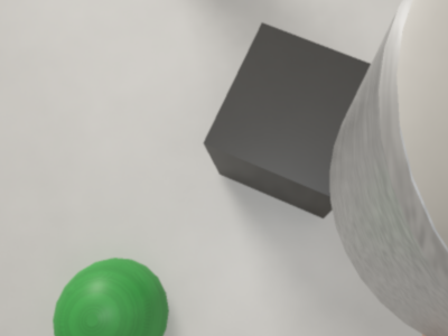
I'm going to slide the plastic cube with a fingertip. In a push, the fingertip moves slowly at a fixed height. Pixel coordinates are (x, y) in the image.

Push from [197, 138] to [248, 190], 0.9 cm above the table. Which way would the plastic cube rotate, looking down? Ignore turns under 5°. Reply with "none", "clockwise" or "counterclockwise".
counterclockwise
